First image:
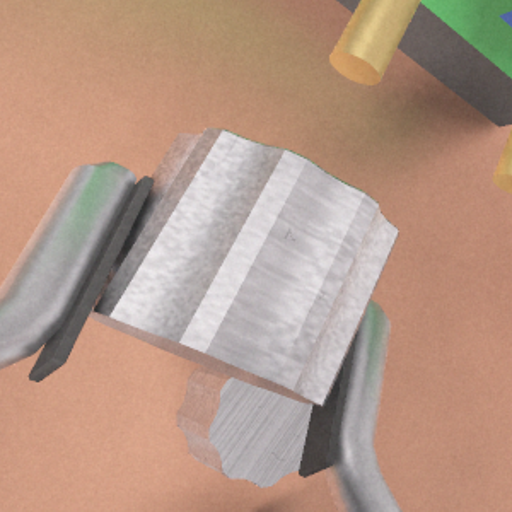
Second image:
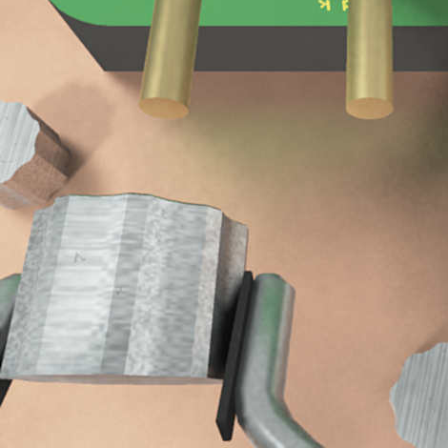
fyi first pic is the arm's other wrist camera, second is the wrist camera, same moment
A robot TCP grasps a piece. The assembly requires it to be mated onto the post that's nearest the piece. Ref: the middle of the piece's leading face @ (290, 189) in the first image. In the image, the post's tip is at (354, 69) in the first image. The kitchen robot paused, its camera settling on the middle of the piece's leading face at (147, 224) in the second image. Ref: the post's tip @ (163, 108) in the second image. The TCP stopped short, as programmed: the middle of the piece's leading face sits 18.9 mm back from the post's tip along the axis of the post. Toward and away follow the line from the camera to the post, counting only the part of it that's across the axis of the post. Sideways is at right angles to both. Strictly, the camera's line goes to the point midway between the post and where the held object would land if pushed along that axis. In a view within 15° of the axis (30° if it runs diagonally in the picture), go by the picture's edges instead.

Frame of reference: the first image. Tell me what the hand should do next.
It's lined up and straight, so slide it straight on.
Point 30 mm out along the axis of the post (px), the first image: (246, 272)
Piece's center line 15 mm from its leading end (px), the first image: (230, 303)
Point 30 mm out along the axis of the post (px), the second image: (136, 301)
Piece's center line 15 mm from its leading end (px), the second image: (132, 330)
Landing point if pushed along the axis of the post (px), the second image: (163, 108)
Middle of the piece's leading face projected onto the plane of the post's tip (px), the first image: (354, 69)
